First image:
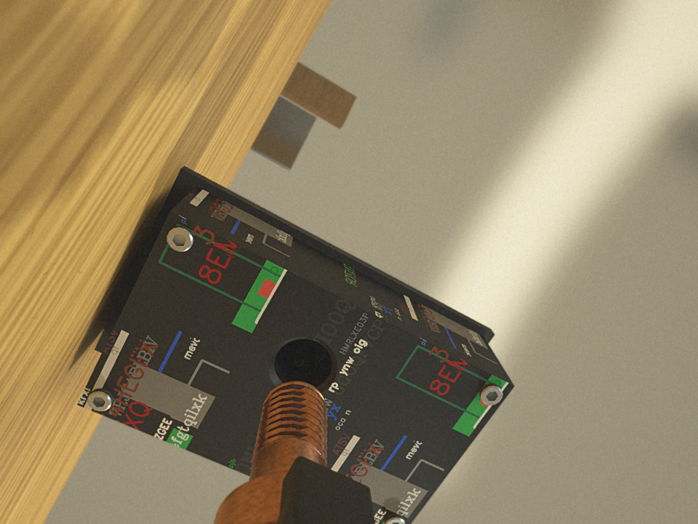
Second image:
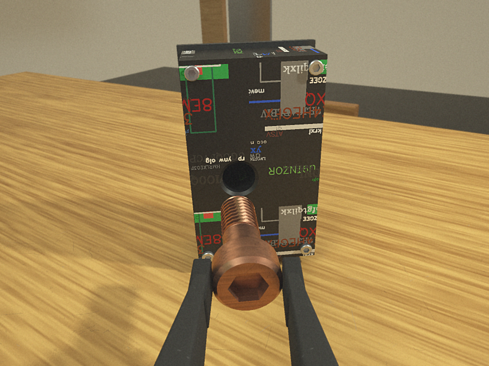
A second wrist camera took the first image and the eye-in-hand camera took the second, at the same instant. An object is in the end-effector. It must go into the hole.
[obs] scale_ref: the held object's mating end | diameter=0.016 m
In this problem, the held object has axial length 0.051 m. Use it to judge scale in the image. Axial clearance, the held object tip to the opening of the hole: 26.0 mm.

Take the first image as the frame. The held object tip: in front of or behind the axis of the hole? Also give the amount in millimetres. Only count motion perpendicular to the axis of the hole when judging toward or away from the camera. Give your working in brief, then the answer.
The first image: leading end at [295, 407], hole at [303, 367]
The second image: leading end at [237, 209], hole at [239, 179]
Let g be the gap along the axis, d the offset away from the first image's camera, and s the offset to the right in the first image
s ≈ -1.4 mm
In the first image it looks 9.7 mm out along the axis: 0.5 g + 0.86 d + 0.01 s = 9.7
In the second image it looks 13.7 mm out along the axis: 0.44 g - 0.27 d - 0.86 s = 13.7
Solving: g = 26.0 mm, d = -3.8 mm
Answer: in front, 3.8 mm
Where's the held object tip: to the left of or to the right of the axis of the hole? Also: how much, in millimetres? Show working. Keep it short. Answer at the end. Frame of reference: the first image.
Leading end at [295, 407], hole at [303, 367]
Gap along the axis ≈ 26.0 mm
Pushed straight in, it lands at [299, 355]
Its miss has a component of 4.8 px to the left
Scale that way ≈ 3.4 px/mm
Offset = 4.8 / 3.4 = 1.4 mm
Answer: left, 1.4 mm
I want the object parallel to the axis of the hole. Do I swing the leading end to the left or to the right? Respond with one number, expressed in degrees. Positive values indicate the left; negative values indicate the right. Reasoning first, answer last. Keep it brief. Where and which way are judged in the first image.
Leading end at [295, 407]
20 mm back along its center line: [289, 460]
If it were straight, that would be at [291, 461]
The difference has a component of 1.6 px to the left
At about 4.69 px/mm, that's 1.6 / 4.69 = 0.3 mm
Its rear end leans asin(0.3 / 20) = 1° that way, so its leading end points to the right
Answer: +1
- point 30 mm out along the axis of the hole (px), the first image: [299, 430]
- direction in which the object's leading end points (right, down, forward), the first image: [-0.04, -0.32, 0.95]
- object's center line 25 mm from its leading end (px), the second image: [241, 241]
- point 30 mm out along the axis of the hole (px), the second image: [244, 207]
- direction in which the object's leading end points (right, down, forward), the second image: [-0.09, -0.46, 0.88]
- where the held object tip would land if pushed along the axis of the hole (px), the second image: [233, 184]
